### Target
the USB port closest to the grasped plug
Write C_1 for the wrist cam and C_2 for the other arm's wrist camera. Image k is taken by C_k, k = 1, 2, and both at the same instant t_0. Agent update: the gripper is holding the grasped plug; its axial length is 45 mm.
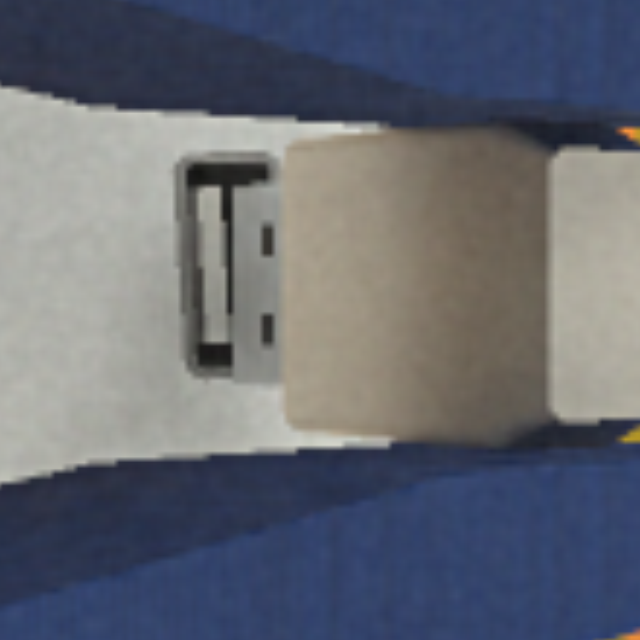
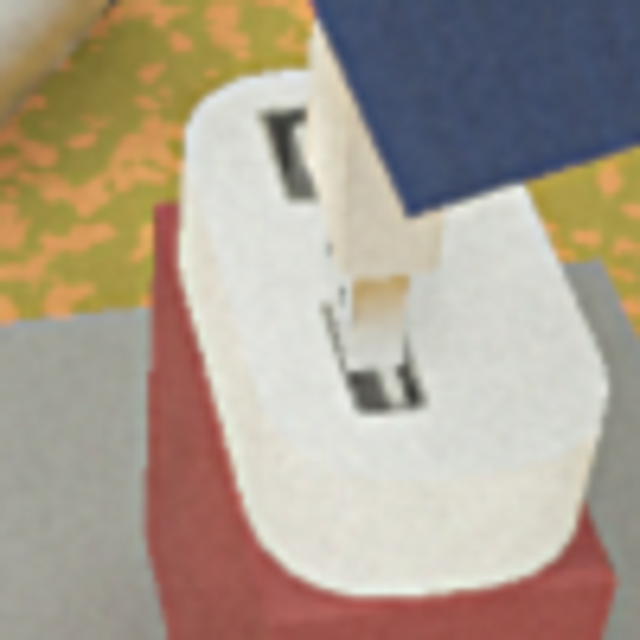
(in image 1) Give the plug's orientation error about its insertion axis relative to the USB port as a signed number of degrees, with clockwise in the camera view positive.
3°

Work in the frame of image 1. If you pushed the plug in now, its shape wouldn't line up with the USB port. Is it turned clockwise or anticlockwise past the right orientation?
It's turned clockwise past it.

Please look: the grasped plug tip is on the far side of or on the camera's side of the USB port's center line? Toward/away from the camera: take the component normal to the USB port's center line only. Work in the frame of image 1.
Far side

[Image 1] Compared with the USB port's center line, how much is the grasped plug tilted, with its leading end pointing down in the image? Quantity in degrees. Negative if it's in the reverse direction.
0

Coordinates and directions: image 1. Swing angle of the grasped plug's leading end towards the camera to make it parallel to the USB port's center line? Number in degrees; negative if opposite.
-2

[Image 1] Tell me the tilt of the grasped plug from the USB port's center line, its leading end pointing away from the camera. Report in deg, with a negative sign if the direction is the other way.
-2
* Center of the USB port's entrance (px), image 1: (233, 264)
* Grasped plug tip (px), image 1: (269, 285)
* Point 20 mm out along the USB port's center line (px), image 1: (354, 263)
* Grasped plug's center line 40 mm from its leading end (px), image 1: (567, 285)
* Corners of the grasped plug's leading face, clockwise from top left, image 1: (231, 185), (307, 187), (307, 382), (231, 384)
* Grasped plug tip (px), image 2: (360, 318)
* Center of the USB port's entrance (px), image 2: (373, 354)
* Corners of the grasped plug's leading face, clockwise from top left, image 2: (321, 271), (374, 266), (402, 367), (346, 372)
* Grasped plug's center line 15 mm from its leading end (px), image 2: (372, 178)
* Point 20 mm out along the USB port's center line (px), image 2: (399, 167)
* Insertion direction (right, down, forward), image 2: [-0.04, 0.70, 0.71]
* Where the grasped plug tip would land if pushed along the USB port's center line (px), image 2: (357, 344)
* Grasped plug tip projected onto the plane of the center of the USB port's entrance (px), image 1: (252, 285)
